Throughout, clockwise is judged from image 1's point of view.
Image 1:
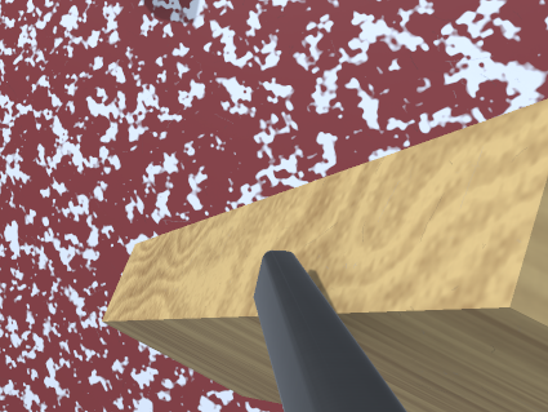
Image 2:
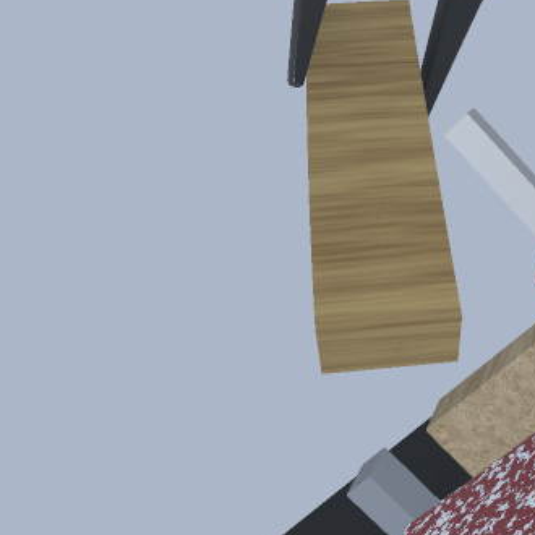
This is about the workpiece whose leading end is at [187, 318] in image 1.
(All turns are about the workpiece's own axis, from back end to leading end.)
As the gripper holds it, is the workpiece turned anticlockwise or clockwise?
clockwise

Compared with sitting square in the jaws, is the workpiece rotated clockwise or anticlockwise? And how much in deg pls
27 degrees clockwise
